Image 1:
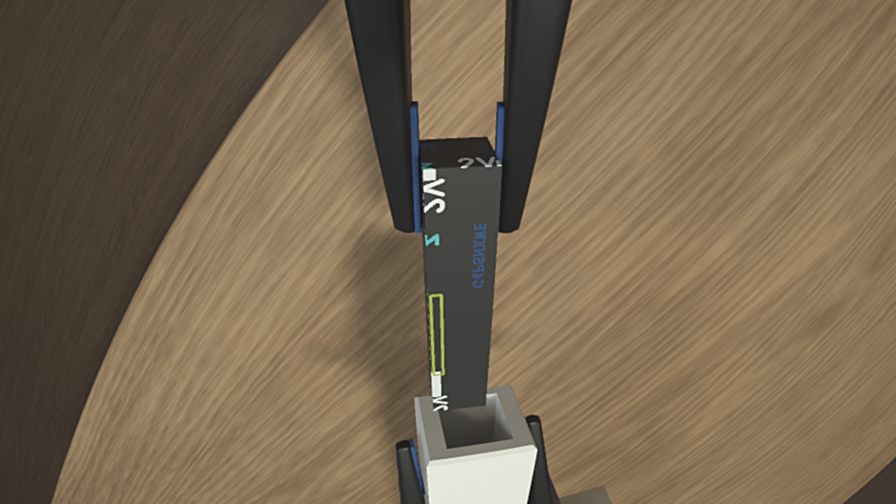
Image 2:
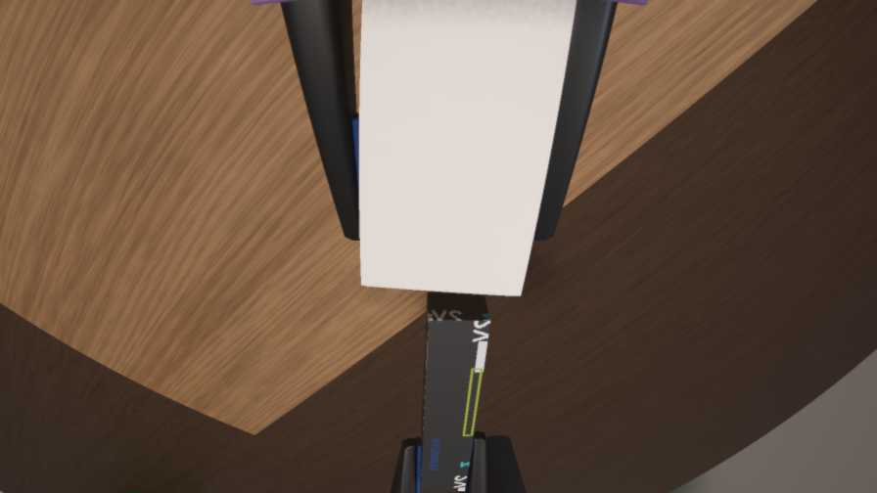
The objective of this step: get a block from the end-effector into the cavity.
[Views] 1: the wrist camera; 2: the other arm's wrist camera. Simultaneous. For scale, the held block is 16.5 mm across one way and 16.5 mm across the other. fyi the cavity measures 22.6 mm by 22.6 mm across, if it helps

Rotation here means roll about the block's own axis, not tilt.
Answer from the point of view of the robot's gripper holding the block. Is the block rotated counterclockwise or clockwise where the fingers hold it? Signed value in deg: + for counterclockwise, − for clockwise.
+7.5

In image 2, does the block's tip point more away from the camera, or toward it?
Toward

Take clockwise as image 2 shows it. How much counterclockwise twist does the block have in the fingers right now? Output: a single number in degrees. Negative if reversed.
-7.5

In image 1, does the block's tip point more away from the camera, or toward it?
Away
